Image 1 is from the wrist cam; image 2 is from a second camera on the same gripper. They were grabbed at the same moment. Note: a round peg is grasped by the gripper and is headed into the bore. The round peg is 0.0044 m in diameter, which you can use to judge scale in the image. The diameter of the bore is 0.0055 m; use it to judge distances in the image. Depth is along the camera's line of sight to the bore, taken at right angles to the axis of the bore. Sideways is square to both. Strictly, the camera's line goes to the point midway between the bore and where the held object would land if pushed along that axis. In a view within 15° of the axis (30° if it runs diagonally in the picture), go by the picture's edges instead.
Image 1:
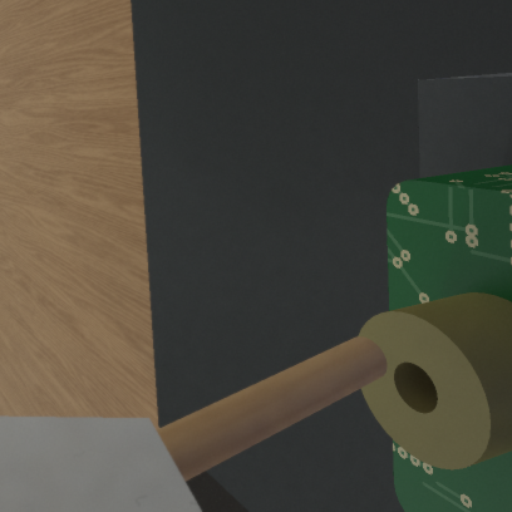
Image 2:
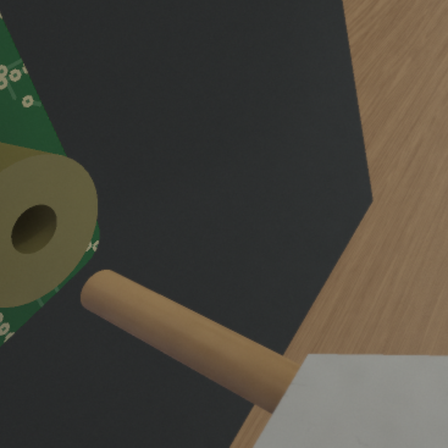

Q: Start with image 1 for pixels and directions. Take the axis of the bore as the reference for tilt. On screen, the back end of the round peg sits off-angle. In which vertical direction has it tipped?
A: Down
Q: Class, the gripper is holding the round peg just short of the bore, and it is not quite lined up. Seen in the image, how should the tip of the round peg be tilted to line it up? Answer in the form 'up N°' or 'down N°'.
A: down 8°
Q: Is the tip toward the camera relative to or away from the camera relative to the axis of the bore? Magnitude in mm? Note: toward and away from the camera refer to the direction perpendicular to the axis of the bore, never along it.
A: Toward, 4.2 mm
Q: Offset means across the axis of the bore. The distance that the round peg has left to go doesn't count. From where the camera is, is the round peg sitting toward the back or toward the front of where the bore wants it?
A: front
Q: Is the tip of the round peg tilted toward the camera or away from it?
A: away
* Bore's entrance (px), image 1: (415, 387)
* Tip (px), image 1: (367, 357)
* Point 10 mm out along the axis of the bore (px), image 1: (345, 407)
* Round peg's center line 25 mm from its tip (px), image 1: (187, 446)
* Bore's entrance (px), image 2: (35, 229)
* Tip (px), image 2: (99, 289)
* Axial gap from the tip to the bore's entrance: 8.1 mm
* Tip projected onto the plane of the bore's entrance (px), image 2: (45, 273)
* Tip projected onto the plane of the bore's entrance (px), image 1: (424, 342)
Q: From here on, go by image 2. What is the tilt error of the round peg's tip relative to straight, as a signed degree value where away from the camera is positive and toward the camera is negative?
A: +7°
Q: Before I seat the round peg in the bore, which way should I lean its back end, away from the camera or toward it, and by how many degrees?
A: Away from the camera, by 7 degrees.
